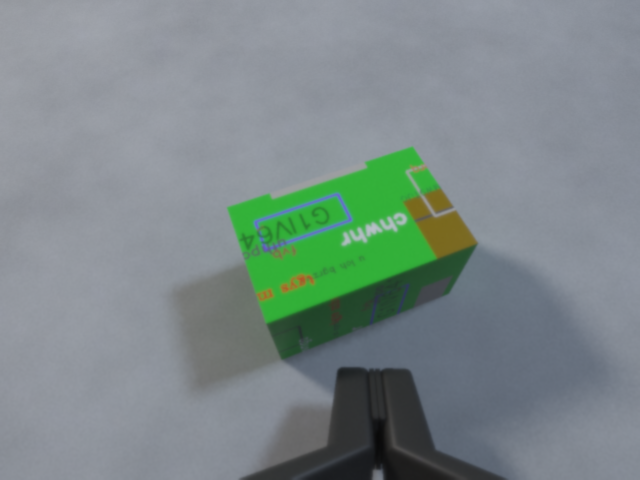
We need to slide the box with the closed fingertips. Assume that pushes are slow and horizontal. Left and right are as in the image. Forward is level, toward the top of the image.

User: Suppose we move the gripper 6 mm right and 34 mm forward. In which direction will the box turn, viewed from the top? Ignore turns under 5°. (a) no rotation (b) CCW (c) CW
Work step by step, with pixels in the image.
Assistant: The push goes from (372, 393) to (385, 282).
In the image, it goes mostly up.
The center of mass is at (346, 254). Projected to the push's height, it's at (346, 261).
The push's line passes right of the center of mass.
Pushing up, right of the center of mass, turns it counterclockwise.
Answer: b
